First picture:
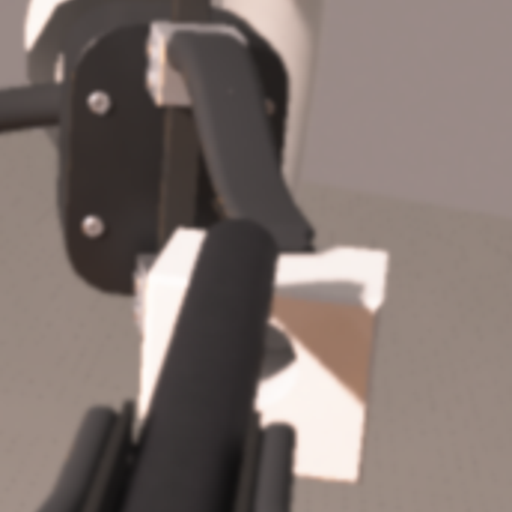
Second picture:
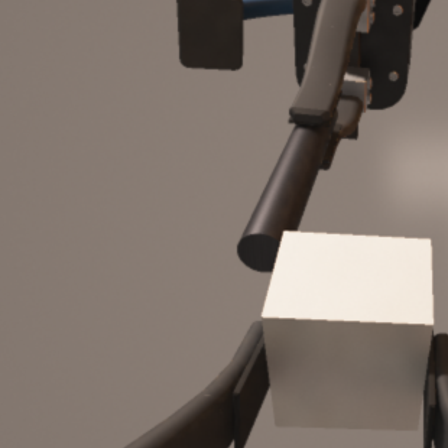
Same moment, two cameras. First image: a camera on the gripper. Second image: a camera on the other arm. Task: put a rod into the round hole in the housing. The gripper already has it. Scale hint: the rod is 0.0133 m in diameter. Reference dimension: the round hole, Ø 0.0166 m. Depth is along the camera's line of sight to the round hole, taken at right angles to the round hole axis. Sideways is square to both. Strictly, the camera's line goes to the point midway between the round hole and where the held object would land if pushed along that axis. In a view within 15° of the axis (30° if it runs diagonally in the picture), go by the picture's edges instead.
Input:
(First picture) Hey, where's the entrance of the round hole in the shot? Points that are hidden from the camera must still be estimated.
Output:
[251, 362]
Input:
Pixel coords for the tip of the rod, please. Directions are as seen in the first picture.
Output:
[238, 256]
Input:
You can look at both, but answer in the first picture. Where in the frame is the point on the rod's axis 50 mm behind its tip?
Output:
[202, 407]
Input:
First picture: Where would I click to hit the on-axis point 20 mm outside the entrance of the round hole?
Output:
[233, 413]
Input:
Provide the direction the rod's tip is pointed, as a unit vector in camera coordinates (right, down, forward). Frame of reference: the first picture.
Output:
[-0.01, -0.33, 0.95]
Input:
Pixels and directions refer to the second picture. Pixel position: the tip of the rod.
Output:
[262, 253]
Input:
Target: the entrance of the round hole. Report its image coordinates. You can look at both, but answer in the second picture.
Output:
[342, 286]
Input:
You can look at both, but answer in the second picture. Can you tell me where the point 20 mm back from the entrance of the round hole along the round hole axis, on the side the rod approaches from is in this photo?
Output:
[349, 235]
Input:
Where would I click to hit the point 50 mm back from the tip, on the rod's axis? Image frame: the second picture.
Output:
[301, 158]
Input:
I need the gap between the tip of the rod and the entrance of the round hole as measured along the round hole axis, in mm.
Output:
8.1 mm
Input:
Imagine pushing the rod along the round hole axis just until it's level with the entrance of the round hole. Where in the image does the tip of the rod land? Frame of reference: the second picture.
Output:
[255, 275]
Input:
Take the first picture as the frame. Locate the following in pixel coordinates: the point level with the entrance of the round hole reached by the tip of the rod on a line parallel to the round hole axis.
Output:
[245, 241]
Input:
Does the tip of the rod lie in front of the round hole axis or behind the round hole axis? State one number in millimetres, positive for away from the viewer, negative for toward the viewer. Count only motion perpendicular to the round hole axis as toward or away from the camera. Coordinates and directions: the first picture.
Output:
-20.3
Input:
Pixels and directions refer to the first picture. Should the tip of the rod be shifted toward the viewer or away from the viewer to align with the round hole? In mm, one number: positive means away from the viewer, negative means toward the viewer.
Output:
20.3
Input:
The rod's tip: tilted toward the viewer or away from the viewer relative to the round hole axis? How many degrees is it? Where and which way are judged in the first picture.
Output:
toward, 2°
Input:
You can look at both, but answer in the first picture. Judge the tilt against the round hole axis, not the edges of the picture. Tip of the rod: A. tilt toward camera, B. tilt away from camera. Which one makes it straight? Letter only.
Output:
B
